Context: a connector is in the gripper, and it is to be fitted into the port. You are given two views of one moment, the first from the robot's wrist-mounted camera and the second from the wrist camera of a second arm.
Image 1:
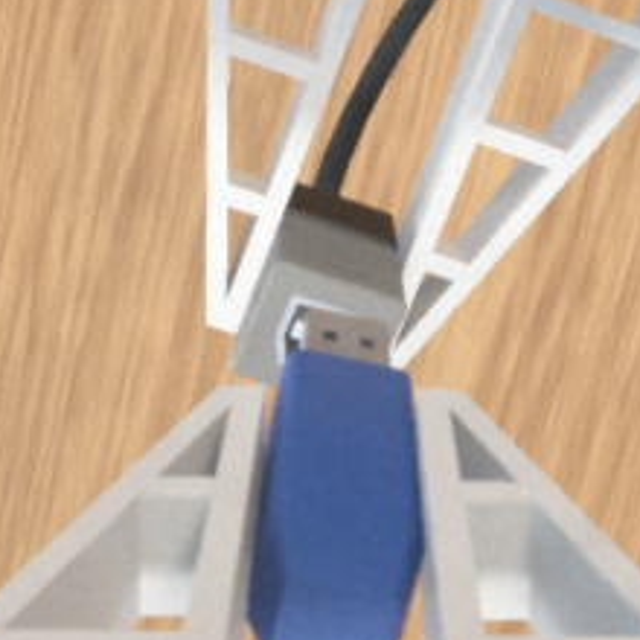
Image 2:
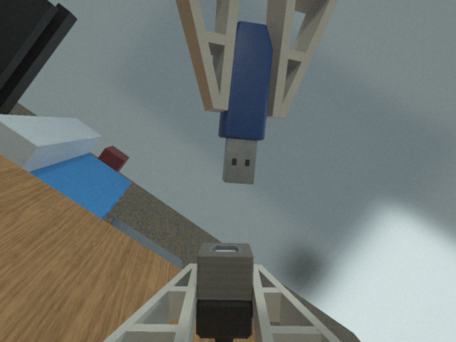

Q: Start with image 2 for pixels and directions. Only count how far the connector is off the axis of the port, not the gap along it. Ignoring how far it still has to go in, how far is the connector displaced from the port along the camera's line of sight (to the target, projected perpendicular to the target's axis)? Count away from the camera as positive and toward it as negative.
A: -12 mm
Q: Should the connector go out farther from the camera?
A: Yes
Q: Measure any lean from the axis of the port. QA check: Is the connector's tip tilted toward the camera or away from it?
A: The tip is tilted 4° away from the camera.
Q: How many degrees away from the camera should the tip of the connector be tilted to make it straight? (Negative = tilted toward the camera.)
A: -4°
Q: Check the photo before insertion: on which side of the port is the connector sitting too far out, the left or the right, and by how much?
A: The right, 3 mm
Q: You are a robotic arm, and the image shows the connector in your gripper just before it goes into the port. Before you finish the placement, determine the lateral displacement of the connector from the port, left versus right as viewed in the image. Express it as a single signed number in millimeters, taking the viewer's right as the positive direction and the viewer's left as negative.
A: +3 mm
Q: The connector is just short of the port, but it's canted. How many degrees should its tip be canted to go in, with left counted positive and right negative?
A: -4°
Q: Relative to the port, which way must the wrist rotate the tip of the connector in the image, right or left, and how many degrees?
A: Right, 4 degrees
